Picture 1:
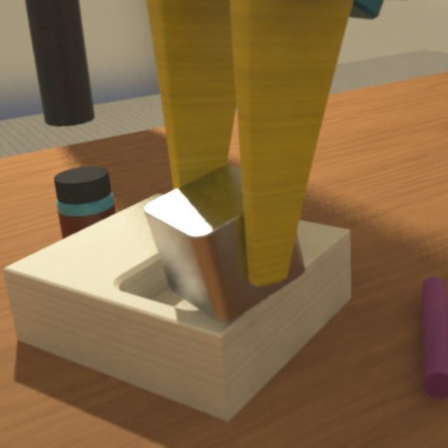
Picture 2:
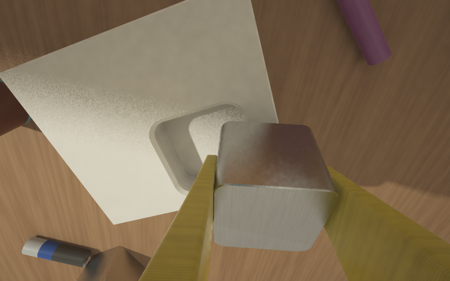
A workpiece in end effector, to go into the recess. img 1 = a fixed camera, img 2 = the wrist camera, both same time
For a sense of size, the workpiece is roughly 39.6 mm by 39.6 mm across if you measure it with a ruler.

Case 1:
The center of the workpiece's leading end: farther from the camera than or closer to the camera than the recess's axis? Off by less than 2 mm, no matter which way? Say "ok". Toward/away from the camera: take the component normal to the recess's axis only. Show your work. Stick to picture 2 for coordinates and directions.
Picture 2: leading end at [261, 156], recess at [207, 154]
Picture 1: leading end at [236, 278], recess at [191, 272]
Let g be the gap along the axis, d the offset away from picture 2's camera, and s the offset to the right in picture 2
s ≈ 26.5 mm
In picture 2 it looks -3.9 mm out along the axis: 0.54 g + 0.82 d - 0.18 s = -3.9
In picture 1 it looks -4.3 mm out along the axis: 0.9 g - 0.24 d - 0.38 s = -4.3
Solving: g = 5.7 mm, d = -2.7 mm
Answer: closer
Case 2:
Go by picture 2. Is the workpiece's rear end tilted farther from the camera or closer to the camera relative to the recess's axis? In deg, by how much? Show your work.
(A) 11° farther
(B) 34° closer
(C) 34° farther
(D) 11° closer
Leading end at [261, 156]
30 mm back along its center line: [267, 211]
If it were straight, that would be at [270, 201]
The difference has a component of 11.7 px farther from the camera
At about 2.05 px/mm, that's 11.7 / 2.05 = 5.7 mm
Its rear end leans asin(5.7 / 30) = 11° that way, so its leading end points closer to the camera
Answer: A
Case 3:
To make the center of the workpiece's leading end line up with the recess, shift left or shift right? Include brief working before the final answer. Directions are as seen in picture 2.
Leading end at [261, 156], recess at [207, 154]
Gap along the axis ≈ 5.6 mm
Pushed straight in, it lands at [260, 150]
Its miss has a component of 52.7 px right
Scale that way ≈ 1.99 px/mm
Offset = 52.7 / 1.99 = 26.5 mm
Answer: left
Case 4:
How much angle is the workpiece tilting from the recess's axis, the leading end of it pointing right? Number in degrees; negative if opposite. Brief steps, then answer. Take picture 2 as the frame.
Leading end at [261, 156]
30 mm back along its center line: [267, 211]
If it were straight, that would be at [270, 201]
The difference has a component of 2.3 px left
At about 2.76 px/mm, that's 2.3 / 2.76 = 0.8 mm
Its rear end leans asin(0.8 / 30) = 2° that way, so its leading end points right
Answer: 2
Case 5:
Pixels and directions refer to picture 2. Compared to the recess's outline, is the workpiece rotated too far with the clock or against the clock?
with
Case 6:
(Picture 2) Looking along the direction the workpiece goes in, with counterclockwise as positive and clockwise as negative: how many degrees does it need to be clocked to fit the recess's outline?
20°
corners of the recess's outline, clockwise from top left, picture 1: [109, 284], [183, 240], [270, 260], [201, 311]
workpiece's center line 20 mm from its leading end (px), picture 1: [223, 232]
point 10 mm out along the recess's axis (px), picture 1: [189, 249]
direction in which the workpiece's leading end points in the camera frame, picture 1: [0.21, 0.88, 0.43]
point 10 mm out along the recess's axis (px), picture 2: [205, 166]
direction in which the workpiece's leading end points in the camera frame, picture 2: [0.05, -0.63, 0.78]
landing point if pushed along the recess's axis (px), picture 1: [238, 292]
